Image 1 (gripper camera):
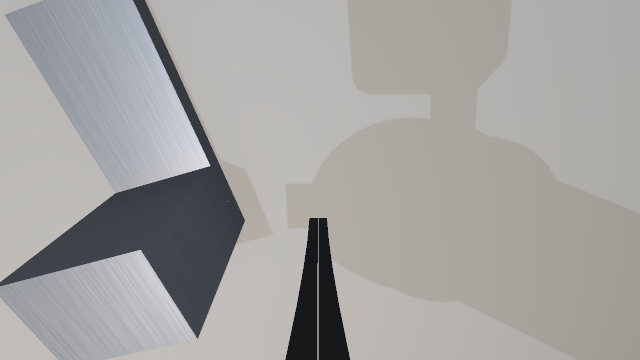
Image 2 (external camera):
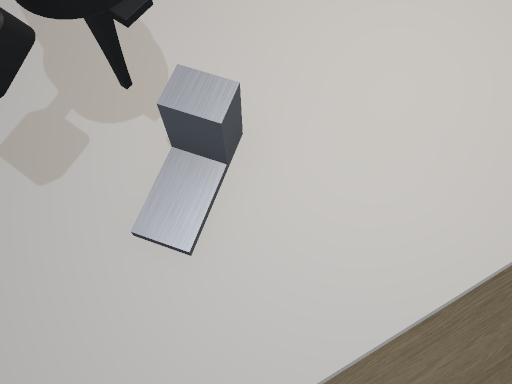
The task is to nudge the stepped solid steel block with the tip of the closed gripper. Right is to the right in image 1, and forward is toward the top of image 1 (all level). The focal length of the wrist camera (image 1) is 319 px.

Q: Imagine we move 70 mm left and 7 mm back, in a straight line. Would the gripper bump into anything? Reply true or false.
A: true
